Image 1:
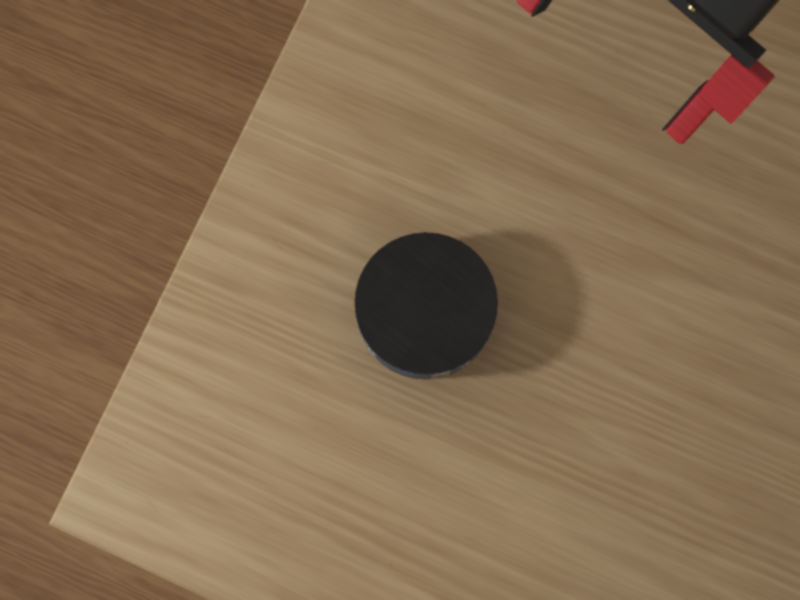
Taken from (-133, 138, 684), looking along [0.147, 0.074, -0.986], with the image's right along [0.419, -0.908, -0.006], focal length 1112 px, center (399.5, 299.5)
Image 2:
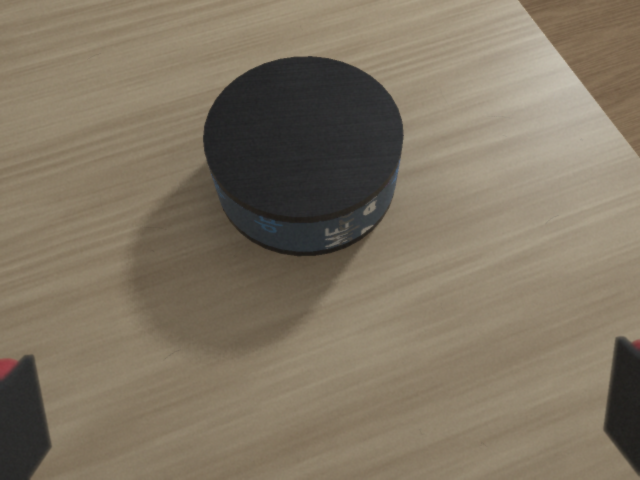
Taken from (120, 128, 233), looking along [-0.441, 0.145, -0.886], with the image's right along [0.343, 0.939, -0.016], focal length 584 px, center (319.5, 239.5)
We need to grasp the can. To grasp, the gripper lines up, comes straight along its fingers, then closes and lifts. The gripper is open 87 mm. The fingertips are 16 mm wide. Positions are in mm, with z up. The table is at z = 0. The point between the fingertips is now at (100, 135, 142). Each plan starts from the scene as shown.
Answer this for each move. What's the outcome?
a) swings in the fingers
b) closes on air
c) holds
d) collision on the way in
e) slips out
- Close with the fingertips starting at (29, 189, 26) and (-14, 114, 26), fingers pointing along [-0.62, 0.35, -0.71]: e
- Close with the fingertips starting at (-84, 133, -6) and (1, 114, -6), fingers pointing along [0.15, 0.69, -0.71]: d
